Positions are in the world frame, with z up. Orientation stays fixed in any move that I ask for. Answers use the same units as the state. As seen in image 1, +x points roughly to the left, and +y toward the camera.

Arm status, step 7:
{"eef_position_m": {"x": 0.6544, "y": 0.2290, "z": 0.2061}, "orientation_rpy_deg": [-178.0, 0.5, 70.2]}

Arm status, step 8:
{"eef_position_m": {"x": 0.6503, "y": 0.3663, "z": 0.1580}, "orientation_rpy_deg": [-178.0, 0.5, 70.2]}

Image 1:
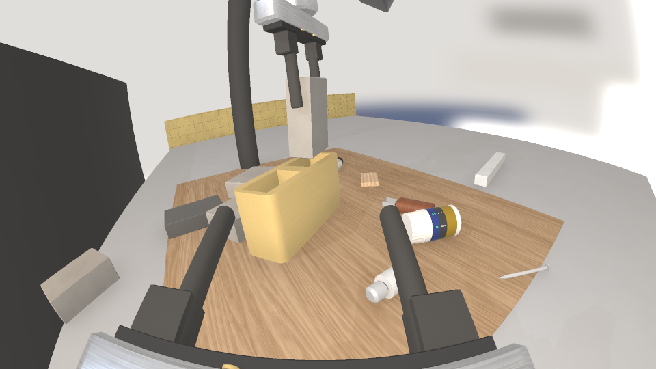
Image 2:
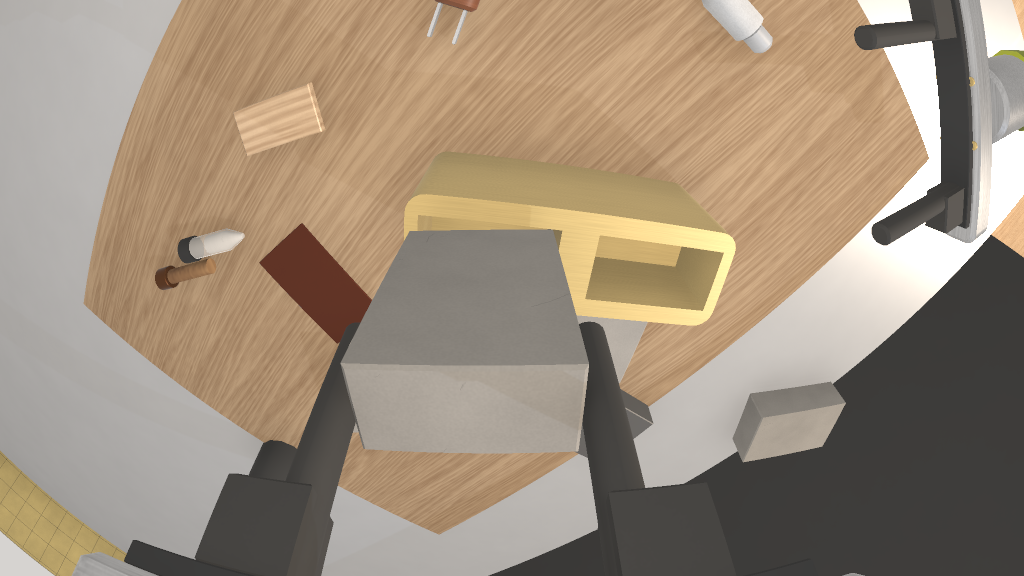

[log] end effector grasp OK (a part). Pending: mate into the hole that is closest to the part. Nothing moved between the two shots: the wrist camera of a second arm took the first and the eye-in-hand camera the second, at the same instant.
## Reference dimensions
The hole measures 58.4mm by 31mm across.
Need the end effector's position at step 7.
{"x": 0.6544, "y": 0.2290, "z": 0.2061}

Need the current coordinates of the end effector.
{"x": 0.6503, "y": 0.3663, "z": 0.1580}
